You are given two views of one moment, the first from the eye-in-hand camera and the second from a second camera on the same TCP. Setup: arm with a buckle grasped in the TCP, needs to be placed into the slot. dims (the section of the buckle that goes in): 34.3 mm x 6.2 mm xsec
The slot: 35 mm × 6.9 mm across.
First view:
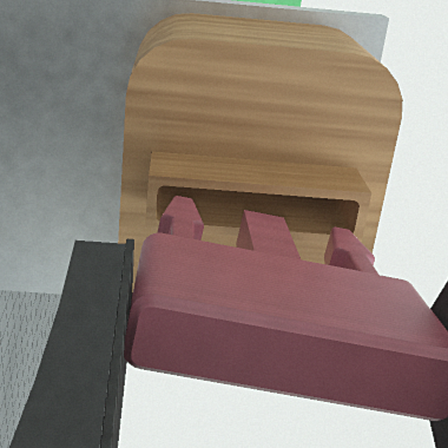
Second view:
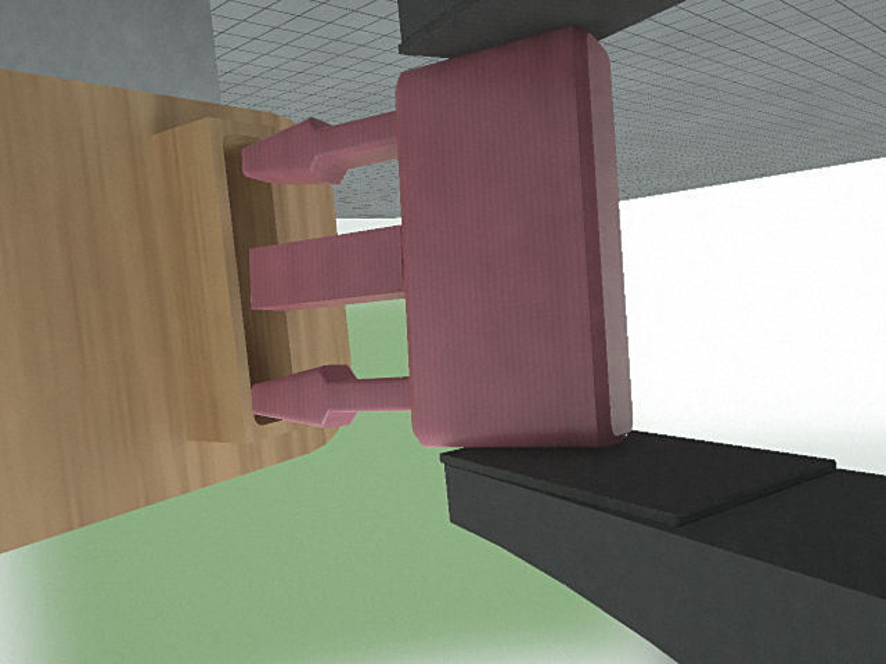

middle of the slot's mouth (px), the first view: (257,211)
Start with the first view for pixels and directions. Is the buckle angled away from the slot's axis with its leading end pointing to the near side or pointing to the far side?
far side
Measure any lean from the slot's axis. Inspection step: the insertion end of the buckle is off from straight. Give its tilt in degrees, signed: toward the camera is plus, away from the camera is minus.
-7°
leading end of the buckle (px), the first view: (259,229)
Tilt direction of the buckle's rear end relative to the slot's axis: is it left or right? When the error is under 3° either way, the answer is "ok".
ok
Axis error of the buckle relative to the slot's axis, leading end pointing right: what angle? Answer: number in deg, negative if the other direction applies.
-2
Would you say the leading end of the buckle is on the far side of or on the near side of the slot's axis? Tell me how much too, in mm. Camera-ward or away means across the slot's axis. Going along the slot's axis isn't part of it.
2.0 mm to the far side
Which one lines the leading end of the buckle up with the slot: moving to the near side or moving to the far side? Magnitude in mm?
2.0 mm to the near side
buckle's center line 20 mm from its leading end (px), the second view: (411,262)
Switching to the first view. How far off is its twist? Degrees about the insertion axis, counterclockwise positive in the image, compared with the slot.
-7
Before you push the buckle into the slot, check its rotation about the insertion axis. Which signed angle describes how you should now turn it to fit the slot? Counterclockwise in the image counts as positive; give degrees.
+7°
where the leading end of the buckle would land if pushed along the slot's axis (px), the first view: (257,221)
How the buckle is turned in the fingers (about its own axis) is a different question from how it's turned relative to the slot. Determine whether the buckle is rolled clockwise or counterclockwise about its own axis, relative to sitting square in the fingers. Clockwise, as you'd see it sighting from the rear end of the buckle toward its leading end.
clockwise
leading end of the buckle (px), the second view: (265,281)
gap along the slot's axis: 3.0 mm
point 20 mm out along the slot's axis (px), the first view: (271,272)
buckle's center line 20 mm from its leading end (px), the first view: (274,280)
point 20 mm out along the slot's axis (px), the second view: (387,264)
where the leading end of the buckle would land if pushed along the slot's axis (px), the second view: (248,283)
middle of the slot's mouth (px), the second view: (260,280)
